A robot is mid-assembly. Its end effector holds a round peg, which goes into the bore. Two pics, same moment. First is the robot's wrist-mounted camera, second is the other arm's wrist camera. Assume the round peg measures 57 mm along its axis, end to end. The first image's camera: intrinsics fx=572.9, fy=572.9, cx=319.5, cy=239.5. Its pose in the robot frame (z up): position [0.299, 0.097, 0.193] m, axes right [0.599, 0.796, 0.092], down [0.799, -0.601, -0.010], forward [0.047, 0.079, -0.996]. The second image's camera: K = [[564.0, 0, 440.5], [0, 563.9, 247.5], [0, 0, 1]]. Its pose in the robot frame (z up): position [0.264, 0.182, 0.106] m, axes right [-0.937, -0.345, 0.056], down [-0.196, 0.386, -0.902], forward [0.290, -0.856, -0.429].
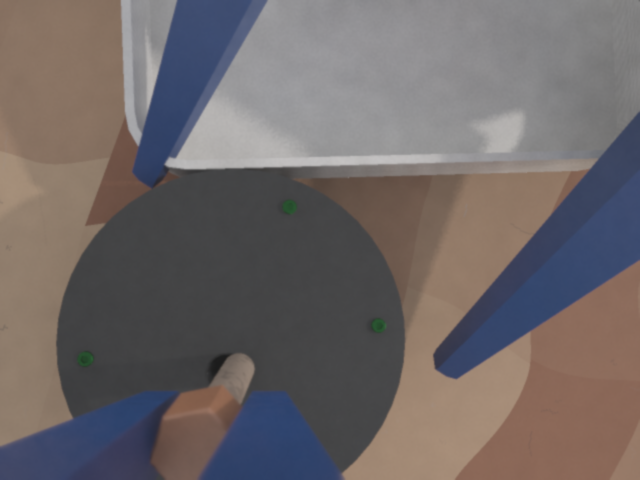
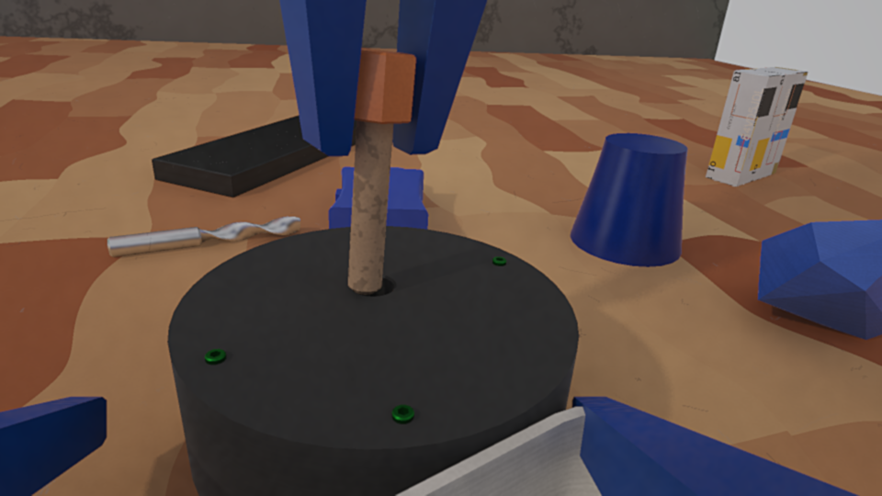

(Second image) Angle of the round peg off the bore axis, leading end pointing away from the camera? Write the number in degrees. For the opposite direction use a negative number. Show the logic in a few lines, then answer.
If it were straight, the round peg would be seen about 60° from end-on
It's seen about 65° from end-on
Its rear end leans 65 - 60 = 5° away from the camera, so its leading end points toward the camera
Answer: -5

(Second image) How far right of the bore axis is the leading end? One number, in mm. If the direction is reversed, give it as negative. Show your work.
Leading end at (364, 290), bore at (373, 284)
Gap along the axis ≈ 0.4 mm
Pushed straight in, it lands at (364, 291)
Its miss has a component of 9.0 px left
Scale that way ≈ 3.96 px/mm
Offset = 9.0 / 3.96 = 2.3 mm
Answer: -2.3

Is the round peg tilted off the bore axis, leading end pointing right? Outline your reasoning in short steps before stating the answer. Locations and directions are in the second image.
Leading end at (364, 290)
50 mm back along its center line: (377, 84)
If it were straight, that would be at (363, 86)
The difference has a component of 13.7 px right
At about 4.64 px/mm, that's 13.7 / 4.64 = 3.0 mm
Its rear end leans asin(3.0 / 50) = 3° that way, so its leading end points left
Answer: No

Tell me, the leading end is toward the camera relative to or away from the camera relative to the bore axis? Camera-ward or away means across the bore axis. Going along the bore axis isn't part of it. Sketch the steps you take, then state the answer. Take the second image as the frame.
The second image: leading end at (364, 290), bore at (373, 284)
The first image: leading end at (239, 367), bore at (226, 374)
Let g be the gap along the axis, d the offset away from the second image's camera, and s the offset to the right in the second image
s ≈ -2.3 mm
In the second image it looks -1.3 mm out along the axis: 0.87 g + 0.49 d = -1.3
In the first image it looks -2.7 mm out along the axis: 0.23 g + 0.96 d - 0.15 s = -2.7
Solving: g = 0.3 mm, d = -3.3 mm
Answer: Toward
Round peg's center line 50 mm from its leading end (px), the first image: (202, 437)
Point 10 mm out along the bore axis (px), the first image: (224, 383)
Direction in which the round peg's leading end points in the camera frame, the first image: [0.00, -0.04, 1.00]
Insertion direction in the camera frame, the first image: [-0.09, 0.01, 1.00]
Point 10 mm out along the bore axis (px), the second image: (373, 249)
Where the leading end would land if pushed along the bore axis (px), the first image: (239, 366)

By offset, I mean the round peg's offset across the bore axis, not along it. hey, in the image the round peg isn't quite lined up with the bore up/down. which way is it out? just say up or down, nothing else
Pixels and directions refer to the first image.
up

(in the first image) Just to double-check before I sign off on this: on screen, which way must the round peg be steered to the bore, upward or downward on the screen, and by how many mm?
Downward, 1.9 mm
